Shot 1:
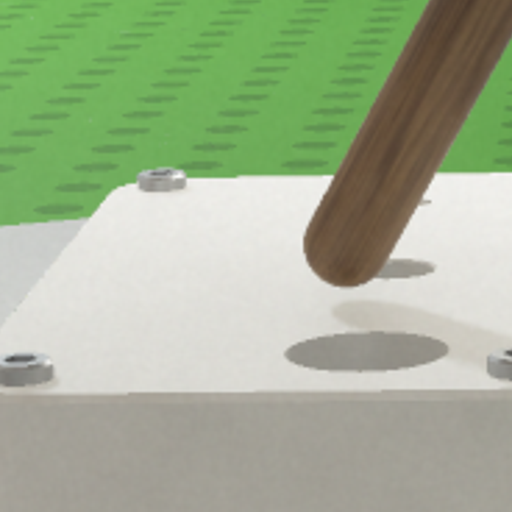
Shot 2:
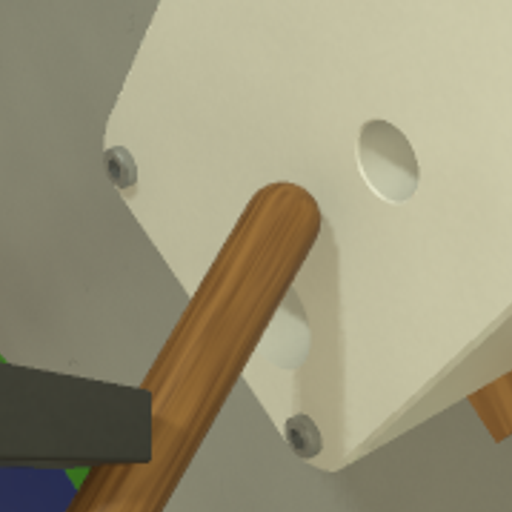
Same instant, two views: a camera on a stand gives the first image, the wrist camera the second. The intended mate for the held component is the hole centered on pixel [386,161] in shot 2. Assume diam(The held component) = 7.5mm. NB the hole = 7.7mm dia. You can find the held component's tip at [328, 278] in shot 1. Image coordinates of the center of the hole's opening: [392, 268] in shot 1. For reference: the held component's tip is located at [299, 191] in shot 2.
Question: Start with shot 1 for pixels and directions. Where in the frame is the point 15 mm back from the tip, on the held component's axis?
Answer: [406, 136]

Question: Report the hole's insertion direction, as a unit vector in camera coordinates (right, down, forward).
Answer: [0.03, 0.98, 0.21]

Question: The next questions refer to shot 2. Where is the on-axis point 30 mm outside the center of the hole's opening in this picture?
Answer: [118, 277]

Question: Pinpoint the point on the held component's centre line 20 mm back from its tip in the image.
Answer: [204, 356]

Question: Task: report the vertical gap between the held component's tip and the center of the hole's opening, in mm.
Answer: 2

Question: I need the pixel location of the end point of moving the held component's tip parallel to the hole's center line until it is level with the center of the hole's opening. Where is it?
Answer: [311, 186]

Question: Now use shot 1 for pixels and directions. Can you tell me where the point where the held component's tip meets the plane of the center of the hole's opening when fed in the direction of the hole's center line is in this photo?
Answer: [328, 297]

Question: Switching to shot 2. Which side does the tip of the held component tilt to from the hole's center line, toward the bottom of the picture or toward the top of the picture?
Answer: up

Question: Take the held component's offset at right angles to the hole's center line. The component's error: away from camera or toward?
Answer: Away from the camera.

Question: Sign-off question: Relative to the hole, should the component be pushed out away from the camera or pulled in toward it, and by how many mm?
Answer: In toward the camera, 12 mm

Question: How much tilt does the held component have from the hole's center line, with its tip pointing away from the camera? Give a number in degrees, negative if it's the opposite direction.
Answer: -2

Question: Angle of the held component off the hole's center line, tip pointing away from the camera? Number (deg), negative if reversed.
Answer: -2
